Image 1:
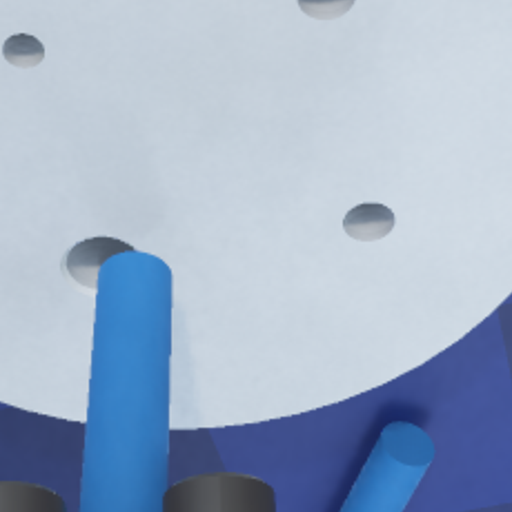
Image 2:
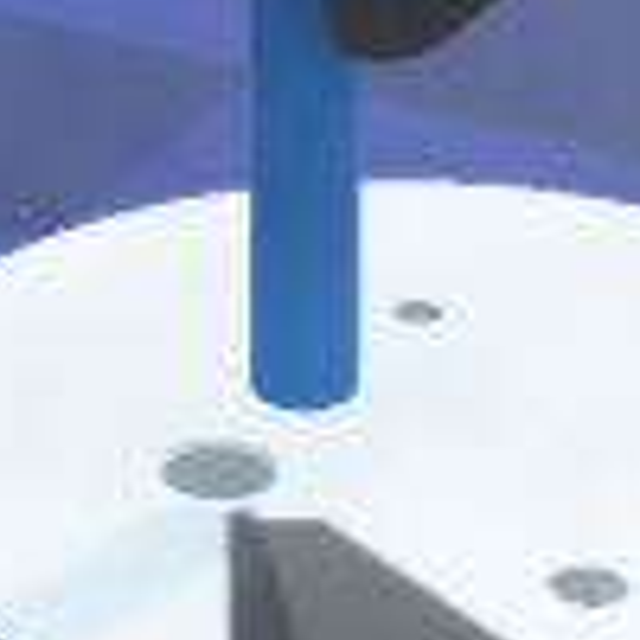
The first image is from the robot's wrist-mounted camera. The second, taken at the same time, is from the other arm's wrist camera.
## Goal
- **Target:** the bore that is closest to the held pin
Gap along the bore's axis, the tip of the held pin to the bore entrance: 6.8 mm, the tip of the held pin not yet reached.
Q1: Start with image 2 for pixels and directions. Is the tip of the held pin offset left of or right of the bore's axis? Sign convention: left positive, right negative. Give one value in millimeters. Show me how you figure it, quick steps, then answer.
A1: Tip at [304, 385], bore at [218, 467]
Gap along the axis ≈ 6.8 mm
Pushed straight in, it lands at [301, 464]
Its miss has a component of 83.1 px right
Scale that way ≈ 13.24 px/mm
Offset = 83.1 / 13.24 = 6.3 mm
Answer: -6.3
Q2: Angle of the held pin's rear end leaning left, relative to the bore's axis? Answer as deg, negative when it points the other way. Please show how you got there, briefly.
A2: Tip at [304, 385]
20 mm back along its center line: [305, 143]
If it were straight, that would be at [316, 141]
The difference has a component of 10.5 px left
At about 13.82 px/mm, that's 10.5 / 13.82 = 0.8 mm
Its rear end leans asin(0.8 / 20) = 2° that way, so its tip points right
Answer: 2
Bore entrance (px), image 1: [103, 267]
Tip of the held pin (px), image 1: [135, 277]
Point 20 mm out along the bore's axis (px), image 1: [95, 398]
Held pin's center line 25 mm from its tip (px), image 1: [125, 464]
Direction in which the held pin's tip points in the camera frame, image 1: [-0.03, -0.67, 0.74]
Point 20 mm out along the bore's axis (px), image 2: [226, 229]
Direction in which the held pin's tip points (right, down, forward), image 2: [0.03, 0.85, 0.52]
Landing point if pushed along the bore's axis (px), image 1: [136, 235]
